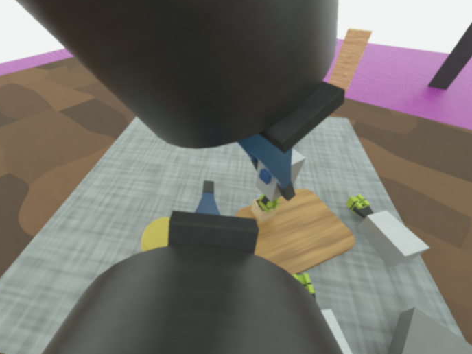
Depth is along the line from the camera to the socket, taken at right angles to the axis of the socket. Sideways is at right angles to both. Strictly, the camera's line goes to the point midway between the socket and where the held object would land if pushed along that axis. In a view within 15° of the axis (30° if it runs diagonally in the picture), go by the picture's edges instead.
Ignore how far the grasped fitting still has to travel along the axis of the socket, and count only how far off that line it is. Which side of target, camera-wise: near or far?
Near.
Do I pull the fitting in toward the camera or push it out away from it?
Push it out away from the camera, 2.9 mm.
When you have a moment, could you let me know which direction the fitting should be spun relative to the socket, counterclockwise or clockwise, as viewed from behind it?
Clockwise
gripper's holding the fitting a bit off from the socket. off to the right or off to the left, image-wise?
to the right
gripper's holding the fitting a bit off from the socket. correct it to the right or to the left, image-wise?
to the left
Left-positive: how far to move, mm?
2.9 mm
